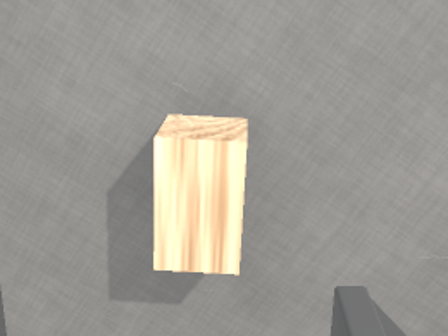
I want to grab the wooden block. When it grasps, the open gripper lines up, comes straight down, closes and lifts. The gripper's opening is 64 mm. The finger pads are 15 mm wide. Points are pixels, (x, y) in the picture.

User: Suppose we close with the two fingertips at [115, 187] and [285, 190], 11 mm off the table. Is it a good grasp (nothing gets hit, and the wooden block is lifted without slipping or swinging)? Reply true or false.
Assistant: true
